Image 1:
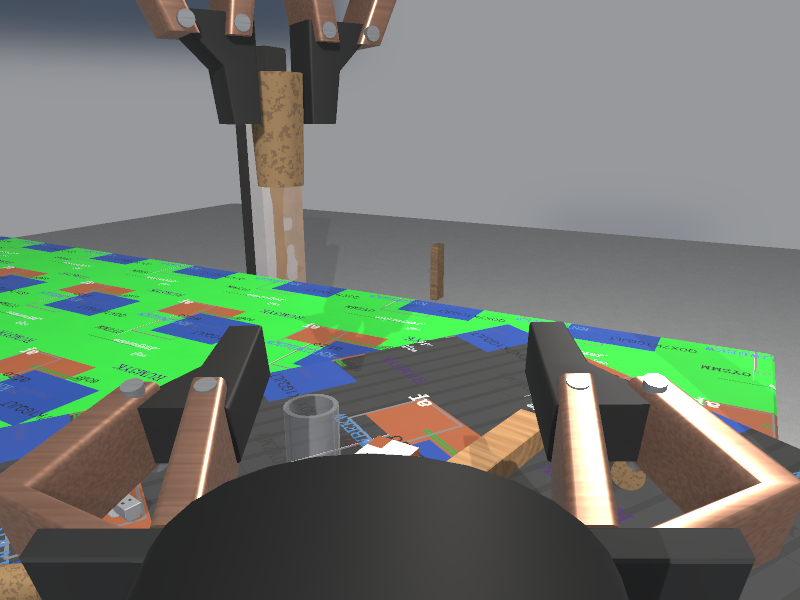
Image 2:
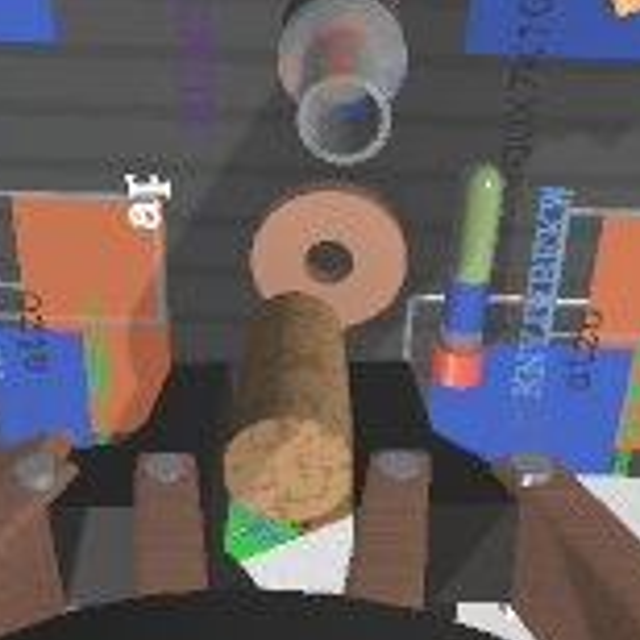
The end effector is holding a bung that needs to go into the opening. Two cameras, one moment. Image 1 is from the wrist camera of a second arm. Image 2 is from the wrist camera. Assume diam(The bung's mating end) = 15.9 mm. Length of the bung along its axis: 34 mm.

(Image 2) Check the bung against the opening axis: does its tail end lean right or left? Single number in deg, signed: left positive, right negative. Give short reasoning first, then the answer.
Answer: Leading end at [295, 332]
30 mm back along its center line: [288, 452]
If it were straight, that would be at [288, 452]
The difference has a component of 0.0 px left
At about 7.65 px/mm, that's 0.0 / 7.65 = 0.0 mm
Its tail end leans asin(0.0 / 30) = 0° that way
So: 0
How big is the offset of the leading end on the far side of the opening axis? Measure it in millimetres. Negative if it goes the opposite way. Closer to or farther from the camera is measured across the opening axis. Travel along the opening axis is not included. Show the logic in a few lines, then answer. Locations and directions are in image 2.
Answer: Image 2: leading end at [295, 332], opening at [344, 120]
Image 1: leading end at [281, 185], opening at [311, 405]
Let g be the gap along the axis, d the offset away from image 2's camera, and s the offset to the right in image 2
s ≈ -8.4 mm
In image 2 it looks 32.0 mm out along the axis: 0.35 g + 0.94 d + 0.05 s = 32.0
In image 1 it looks 70.2 mm out along the axis: 0.9 g - 0.4 d + 0.16 s = 70.2
Solving: g = 81.4 mm, d = 4.2 mm
So: 4.2
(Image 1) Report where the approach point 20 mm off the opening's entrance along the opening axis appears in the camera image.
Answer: [308, 355]
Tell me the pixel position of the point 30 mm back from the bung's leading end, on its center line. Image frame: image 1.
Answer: [275, 86]
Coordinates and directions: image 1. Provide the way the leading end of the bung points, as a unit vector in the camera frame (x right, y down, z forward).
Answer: [0.00, 0.96, 0.28]
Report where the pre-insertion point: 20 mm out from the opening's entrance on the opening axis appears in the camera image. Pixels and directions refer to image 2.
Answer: [345, 155]
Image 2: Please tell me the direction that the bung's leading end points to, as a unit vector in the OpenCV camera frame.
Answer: [0.02, -0.51, 0.86]
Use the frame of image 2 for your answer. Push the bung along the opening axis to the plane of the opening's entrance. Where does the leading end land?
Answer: [305, 139]
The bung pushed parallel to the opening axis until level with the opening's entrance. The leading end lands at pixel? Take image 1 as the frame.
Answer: [294, 415]
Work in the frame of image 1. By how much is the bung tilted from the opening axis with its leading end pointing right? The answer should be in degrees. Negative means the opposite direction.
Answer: 0
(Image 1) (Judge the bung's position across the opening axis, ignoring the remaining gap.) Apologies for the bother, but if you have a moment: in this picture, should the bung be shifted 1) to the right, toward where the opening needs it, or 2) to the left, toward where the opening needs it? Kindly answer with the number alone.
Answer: 1
